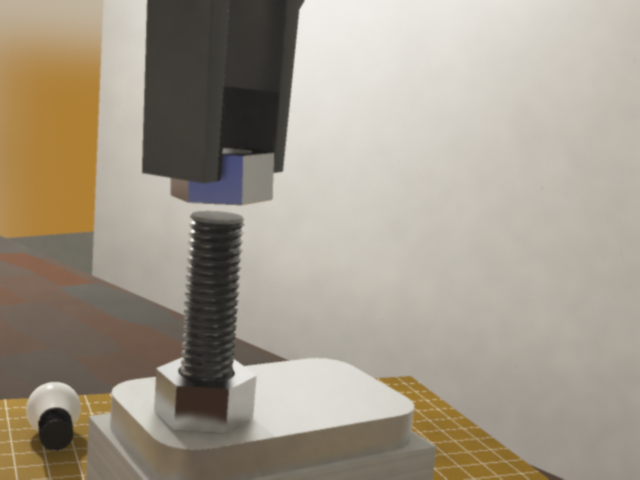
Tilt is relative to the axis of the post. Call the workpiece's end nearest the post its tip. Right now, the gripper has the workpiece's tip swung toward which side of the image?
Right

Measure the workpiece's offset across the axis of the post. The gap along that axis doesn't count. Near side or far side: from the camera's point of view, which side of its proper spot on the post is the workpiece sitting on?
Far side

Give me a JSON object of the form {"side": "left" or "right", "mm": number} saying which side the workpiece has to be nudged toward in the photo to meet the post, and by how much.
{"side": "left", "mm": 0.8}
